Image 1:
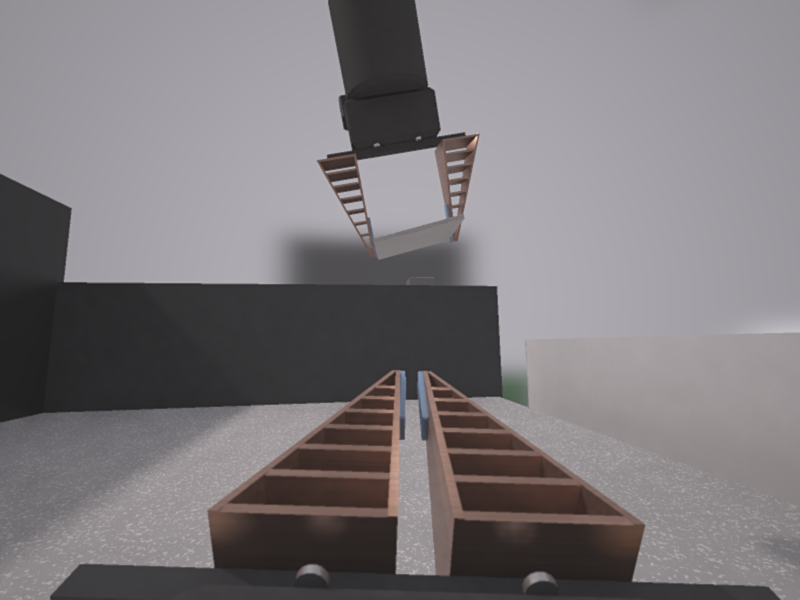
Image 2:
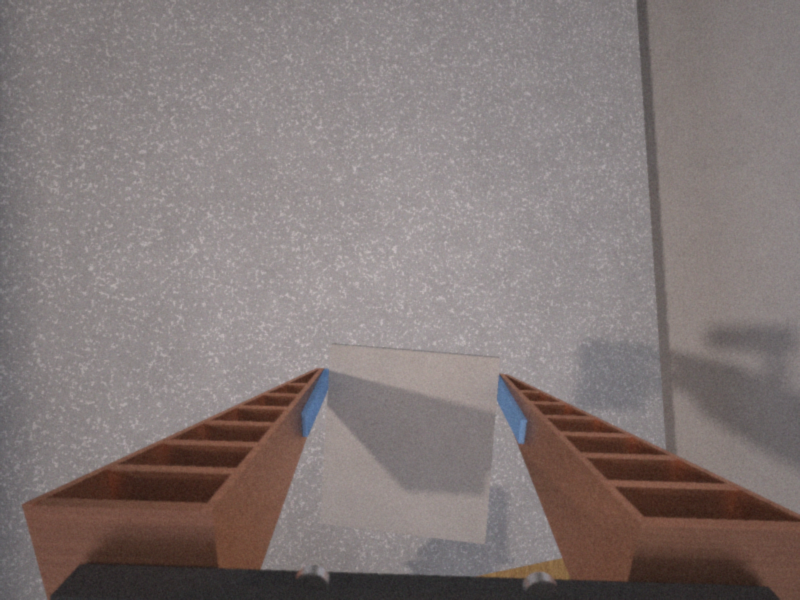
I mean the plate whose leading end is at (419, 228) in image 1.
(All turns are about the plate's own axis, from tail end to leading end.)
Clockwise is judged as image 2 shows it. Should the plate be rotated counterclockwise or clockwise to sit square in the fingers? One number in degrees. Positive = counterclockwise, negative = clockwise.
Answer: +5
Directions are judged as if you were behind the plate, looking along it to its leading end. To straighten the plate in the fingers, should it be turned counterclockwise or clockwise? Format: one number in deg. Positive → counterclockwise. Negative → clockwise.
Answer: +5
